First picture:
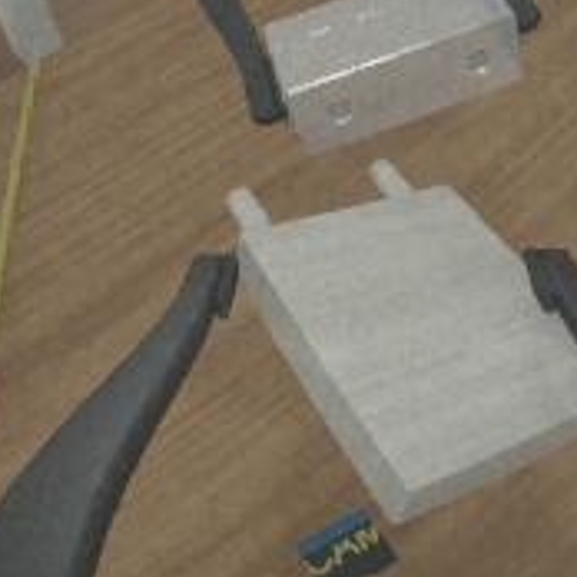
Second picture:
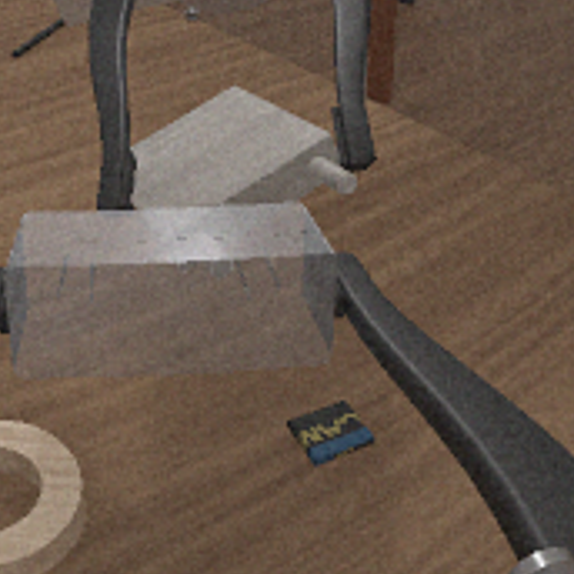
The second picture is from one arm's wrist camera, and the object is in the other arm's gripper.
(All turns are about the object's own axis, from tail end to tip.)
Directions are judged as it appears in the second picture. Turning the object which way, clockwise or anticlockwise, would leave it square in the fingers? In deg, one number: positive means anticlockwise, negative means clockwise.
-10.2

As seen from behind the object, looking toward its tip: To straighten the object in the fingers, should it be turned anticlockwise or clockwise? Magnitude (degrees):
anticlockwise, 10.2°

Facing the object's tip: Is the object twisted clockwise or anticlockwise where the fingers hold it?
anticlockwise
